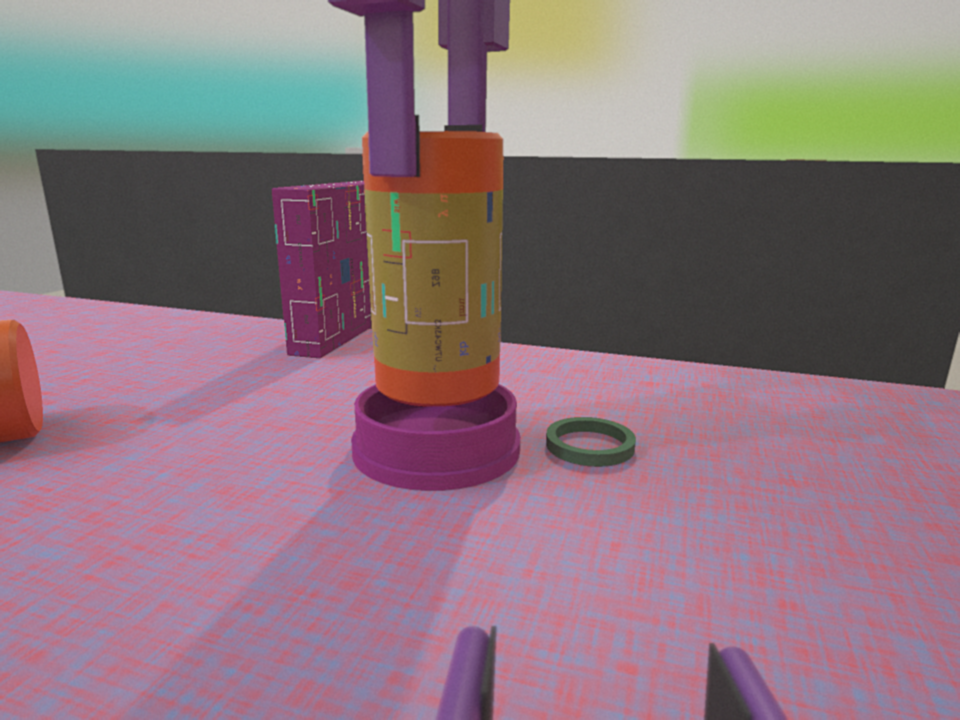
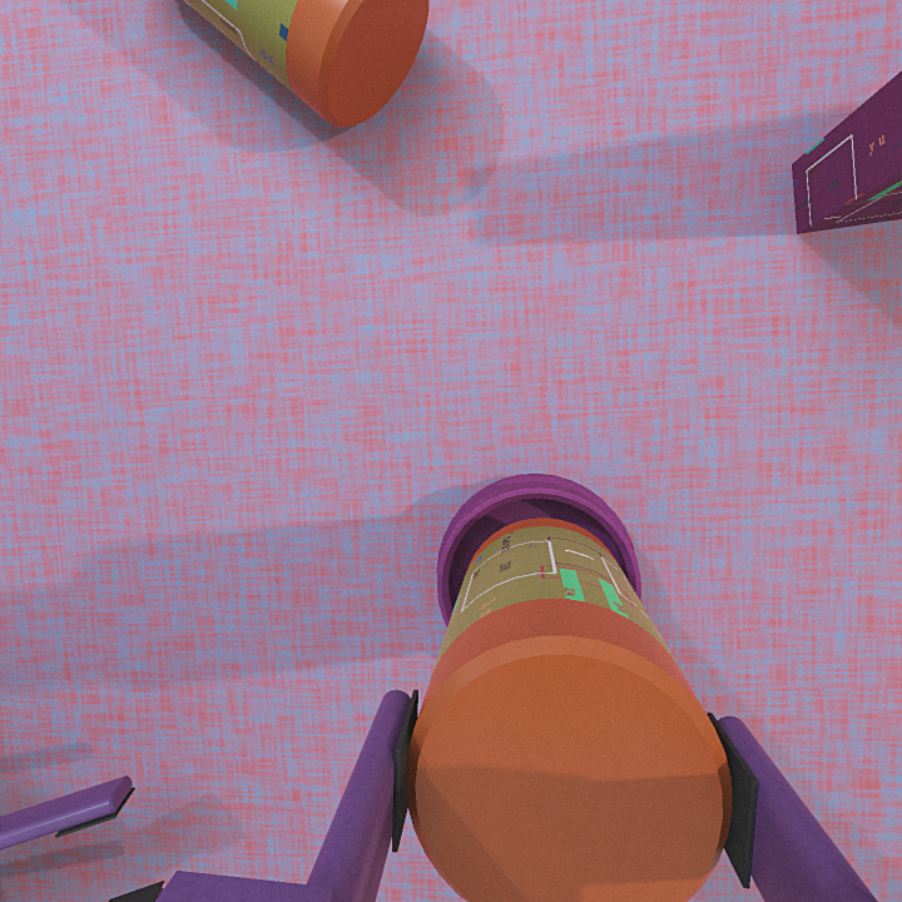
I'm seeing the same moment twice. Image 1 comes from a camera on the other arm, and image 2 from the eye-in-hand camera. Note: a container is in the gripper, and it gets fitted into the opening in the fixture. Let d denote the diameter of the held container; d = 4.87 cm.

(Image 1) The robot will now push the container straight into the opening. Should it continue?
Yes. It's lined up and straight, so slide it straight in.
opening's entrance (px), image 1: (436, 399)
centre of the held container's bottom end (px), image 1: (437, 384)
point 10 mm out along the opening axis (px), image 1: (435, 375)
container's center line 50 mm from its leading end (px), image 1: (435, 257)
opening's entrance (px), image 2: (537, 588)
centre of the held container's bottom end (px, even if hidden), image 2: (543, 595)
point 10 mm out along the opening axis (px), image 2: (538, 599)
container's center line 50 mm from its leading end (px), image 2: (550, 669)
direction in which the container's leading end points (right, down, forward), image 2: [0.12, -0.08, 0.99]
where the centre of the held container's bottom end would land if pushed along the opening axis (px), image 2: (542, 589)
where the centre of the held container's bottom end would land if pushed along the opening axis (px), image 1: (438, 398)
